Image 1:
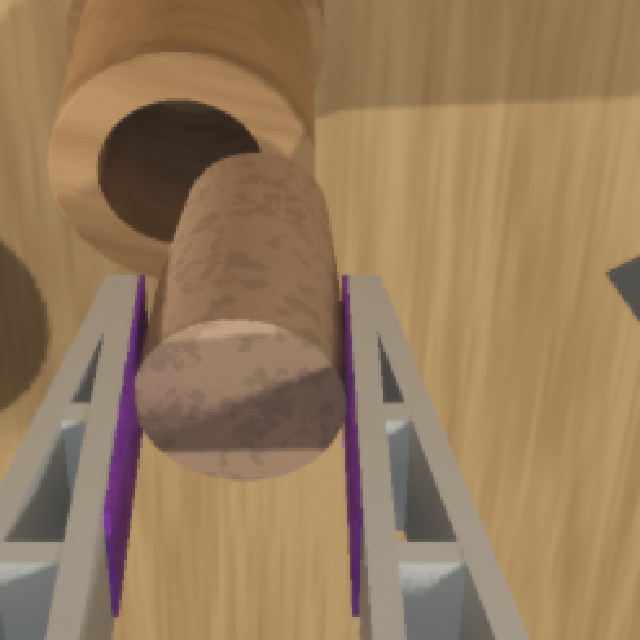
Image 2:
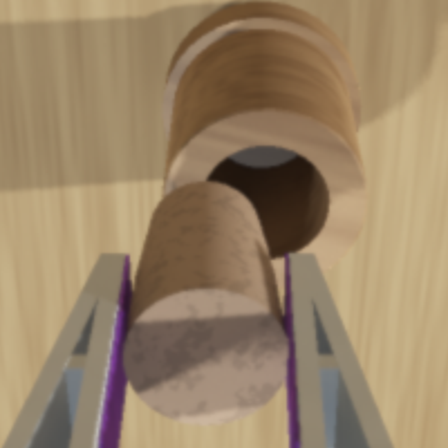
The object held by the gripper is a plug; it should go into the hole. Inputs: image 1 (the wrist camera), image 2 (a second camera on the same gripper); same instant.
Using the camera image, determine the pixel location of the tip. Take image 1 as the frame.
(257, 213)
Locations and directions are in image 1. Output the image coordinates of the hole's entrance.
(181, 174)
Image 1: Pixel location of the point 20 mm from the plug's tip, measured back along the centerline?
(248, 312)
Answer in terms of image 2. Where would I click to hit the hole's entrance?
(264, 204)
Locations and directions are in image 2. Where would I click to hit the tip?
(204, 230)
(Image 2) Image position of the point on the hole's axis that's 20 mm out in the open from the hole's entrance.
(267, 267)
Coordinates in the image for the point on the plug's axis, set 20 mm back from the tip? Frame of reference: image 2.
(205, 297)
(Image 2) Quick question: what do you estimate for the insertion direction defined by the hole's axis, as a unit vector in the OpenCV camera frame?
[0.00, -0.54, 0.84]
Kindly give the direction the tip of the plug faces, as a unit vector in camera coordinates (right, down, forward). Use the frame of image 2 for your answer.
[-0.04, -0.53, 0.85]
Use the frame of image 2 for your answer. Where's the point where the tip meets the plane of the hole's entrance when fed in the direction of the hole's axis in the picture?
(205, 203)
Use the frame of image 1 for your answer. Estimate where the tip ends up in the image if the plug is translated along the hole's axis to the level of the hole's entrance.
(258, 175)
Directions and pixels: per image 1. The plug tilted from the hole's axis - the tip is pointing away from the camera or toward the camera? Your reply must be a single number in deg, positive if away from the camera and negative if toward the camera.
-1
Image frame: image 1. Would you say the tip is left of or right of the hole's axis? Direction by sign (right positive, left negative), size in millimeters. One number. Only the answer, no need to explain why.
9.8
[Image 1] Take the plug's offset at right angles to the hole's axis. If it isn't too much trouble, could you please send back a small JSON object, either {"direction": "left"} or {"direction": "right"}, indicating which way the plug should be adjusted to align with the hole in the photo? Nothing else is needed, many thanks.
{"direction": "left"}
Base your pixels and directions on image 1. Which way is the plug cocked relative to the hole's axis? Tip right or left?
right
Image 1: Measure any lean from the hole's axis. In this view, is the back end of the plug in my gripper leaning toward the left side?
Yes
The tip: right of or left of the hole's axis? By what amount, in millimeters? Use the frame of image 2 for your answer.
9.9 mm left
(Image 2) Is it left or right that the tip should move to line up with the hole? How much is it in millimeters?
9.9 mm right
